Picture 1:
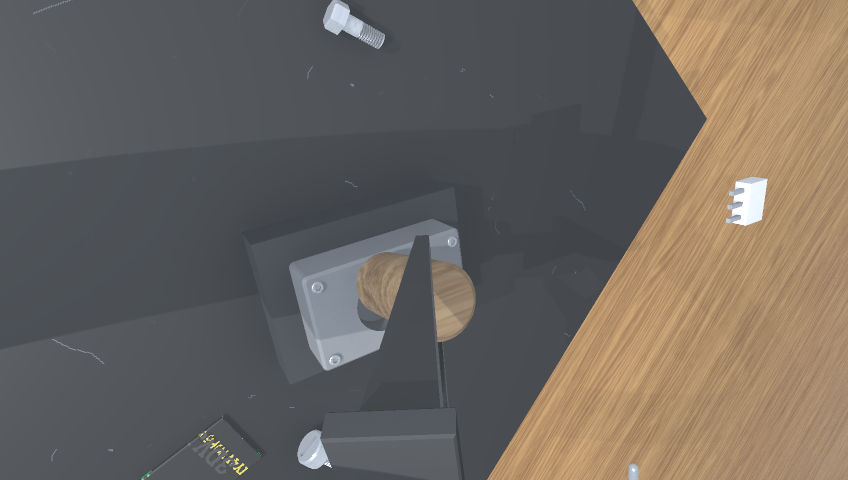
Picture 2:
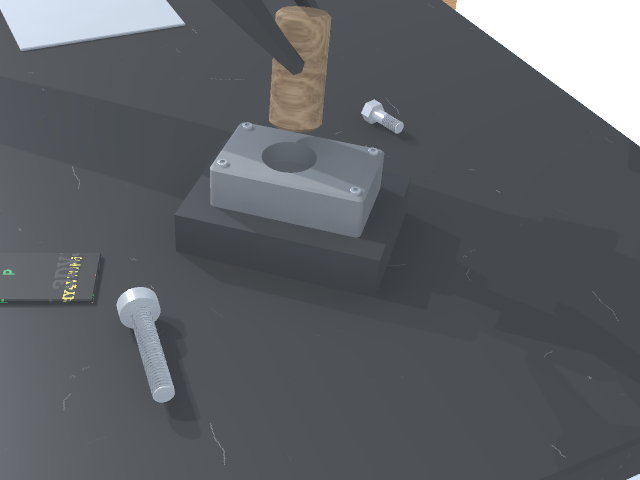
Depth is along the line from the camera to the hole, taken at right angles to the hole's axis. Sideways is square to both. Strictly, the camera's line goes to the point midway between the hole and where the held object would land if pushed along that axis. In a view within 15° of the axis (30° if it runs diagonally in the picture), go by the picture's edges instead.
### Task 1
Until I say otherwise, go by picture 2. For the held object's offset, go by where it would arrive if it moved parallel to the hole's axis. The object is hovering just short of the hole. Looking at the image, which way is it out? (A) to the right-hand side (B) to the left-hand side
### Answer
A
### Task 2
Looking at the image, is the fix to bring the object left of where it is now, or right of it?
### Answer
The fix is to bring it left.
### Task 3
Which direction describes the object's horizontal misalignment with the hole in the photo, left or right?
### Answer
Right
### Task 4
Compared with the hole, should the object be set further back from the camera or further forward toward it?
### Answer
Further forward
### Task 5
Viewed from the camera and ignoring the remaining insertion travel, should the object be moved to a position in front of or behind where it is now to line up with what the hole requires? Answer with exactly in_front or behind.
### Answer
in_front
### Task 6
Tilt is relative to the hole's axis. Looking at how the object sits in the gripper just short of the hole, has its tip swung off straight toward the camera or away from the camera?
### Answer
Its tip has swung 13° toward the camera.
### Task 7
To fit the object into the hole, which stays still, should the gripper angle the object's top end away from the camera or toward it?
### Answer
Angle the top end 13 degrees toward the camera.
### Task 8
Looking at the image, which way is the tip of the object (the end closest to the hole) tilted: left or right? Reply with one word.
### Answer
left
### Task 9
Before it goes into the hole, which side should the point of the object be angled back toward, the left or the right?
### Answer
It should be angled back toward the right.
